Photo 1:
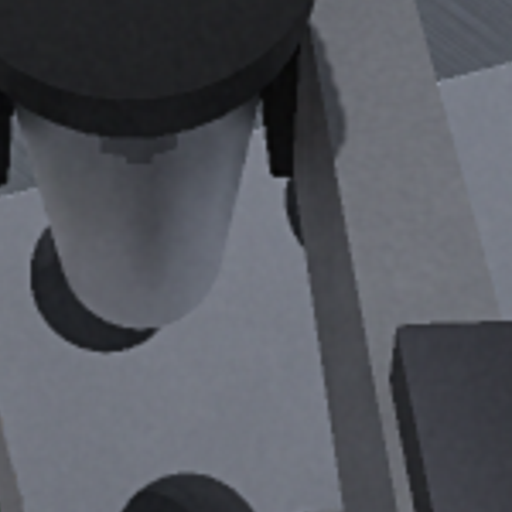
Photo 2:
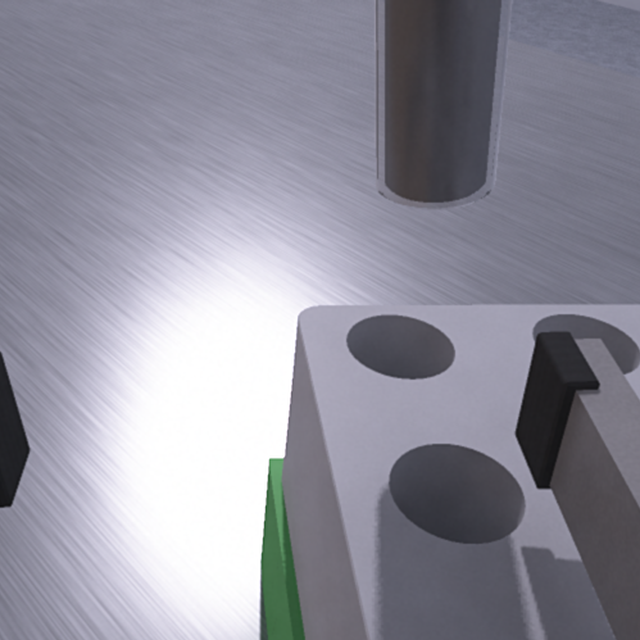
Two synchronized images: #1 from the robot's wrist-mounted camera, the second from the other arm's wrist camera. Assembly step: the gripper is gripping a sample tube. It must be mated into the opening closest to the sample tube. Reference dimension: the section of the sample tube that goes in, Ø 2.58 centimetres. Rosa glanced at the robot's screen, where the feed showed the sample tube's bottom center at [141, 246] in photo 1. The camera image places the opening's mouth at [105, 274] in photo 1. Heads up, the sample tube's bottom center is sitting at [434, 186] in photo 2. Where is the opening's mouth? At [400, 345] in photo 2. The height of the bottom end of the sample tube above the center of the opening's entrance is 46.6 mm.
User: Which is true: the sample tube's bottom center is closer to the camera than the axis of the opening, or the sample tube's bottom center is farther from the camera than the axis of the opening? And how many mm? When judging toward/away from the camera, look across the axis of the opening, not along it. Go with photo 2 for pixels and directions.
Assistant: closer, 4.5 mm

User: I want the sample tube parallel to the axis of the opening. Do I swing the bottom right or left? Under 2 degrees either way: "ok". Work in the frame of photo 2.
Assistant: left

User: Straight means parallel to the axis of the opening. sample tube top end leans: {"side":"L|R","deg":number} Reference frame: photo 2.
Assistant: {"side":"L","deg":9}
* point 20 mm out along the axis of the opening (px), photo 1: [119, 253]
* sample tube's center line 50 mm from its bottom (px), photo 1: [138, 168]
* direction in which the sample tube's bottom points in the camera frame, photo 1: [0.01, 0.38, 0.93]
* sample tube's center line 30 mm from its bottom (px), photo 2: [440, 43]
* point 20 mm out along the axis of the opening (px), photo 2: [414, 280]
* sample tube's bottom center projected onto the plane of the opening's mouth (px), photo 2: [399, 355]
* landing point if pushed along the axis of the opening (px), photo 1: [105, 298]

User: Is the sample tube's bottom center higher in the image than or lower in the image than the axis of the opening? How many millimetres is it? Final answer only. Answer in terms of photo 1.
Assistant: lower, 4.5 mm

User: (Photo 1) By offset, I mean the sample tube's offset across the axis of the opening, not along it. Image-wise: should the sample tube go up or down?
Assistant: Up
